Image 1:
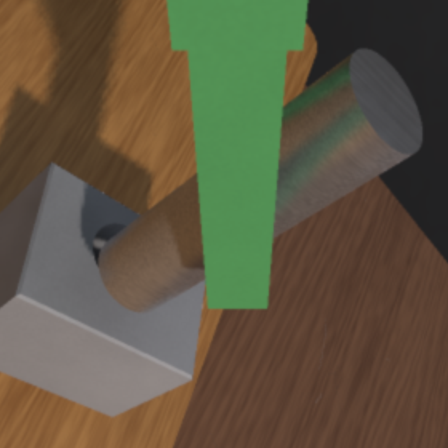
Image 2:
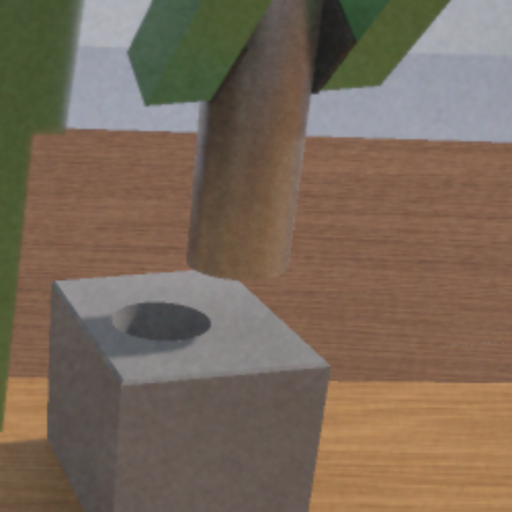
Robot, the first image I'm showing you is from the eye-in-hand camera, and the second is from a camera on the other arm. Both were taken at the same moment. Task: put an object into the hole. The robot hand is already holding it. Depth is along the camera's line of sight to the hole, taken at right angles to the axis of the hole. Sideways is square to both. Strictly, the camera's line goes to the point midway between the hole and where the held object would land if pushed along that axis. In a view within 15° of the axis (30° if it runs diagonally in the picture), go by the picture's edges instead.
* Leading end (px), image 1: [133, 274]
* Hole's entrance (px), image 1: [126, 258]
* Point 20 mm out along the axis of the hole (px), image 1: [172, 225]
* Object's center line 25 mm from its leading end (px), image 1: [199, 229]
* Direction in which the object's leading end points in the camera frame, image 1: [-0.66, 0.29, 0.69]
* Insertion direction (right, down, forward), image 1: [-0.66, 0.29, 0.69]
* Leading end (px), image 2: [236, 262]
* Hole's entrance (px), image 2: [161, 320]
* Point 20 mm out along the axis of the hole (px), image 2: [168, 225]
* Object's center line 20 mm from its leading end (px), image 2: [247, 161]
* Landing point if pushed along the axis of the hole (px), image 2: [230, 323]
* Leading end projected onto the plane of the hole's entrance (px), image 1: [104, 294]
